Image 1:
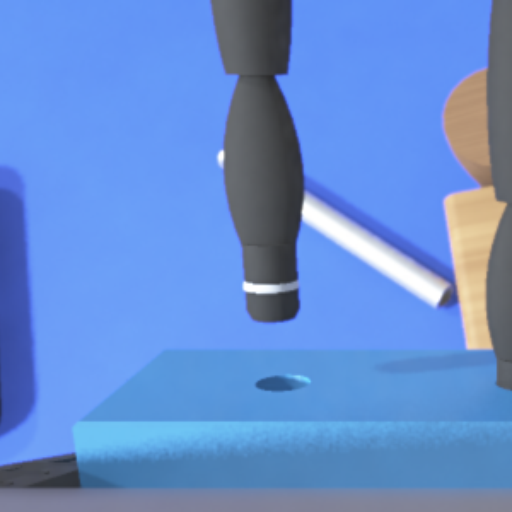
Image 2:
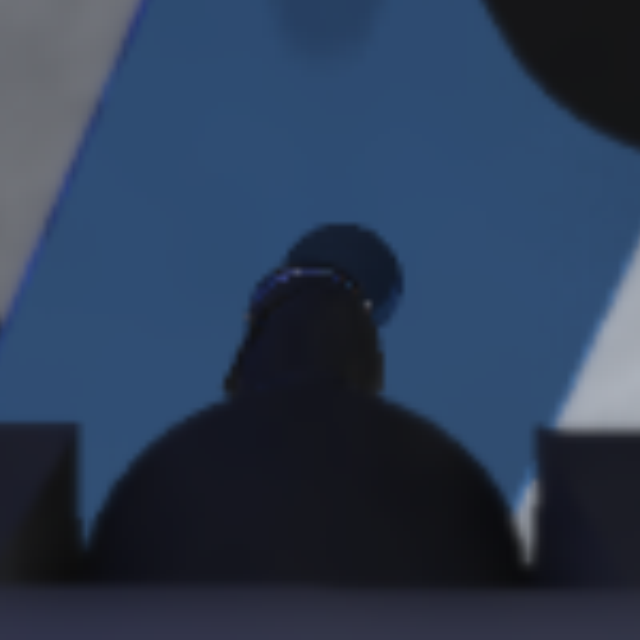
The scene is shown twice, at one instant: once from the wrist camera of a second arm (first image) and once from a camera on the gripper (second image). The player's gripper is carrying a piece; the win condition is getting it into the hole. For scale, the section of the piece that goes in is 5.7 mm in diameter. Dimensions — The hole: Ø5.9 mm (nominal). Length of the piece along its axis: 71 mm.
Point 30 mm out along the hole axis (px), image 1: [262, 92]
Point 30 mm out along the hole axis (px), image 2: [346, 432]
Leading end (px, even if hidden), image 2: [309, 316]
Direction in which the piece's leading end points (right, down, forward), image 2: [-0.04, -0.21, 0.98]
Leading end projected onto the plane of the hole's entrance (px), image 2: [309, 286]
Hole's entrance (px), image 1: [282, 383]
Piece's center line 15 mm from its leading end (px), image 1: [263, 175]
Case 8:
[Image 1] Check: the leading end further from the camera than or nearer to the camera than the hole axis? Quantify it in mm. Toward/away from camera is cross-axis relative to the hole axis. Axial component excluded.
1 mm further
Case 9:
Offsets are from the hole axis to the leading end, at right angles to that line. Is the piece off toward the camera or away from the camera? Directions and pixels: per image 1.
away from the camera
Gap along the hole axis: 7 mm
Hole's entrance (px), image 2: [341, 283]
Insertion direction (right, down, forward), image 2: [-0.04, -0.21, 0.98]
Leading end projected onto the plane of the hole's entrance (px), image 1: [278, 379]
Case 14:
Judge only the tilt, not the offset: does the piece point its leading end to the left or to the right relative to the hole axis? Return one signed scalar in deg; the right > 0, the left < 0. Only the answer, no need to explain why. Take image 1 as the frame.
0
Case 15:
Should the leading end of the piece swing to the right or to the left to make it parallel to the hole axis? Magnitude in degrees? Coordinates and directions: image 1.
0°
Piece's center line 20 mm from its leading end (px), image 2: [308, 417]
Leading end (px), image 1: [274, 317]
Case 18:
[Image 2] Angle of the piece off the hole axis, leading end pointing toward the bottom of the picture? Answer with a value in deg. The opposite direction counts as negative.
0
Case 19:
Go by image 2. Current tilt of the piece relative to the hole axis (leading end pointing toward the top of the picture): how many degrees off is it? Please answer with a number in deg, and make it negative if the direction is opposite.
0
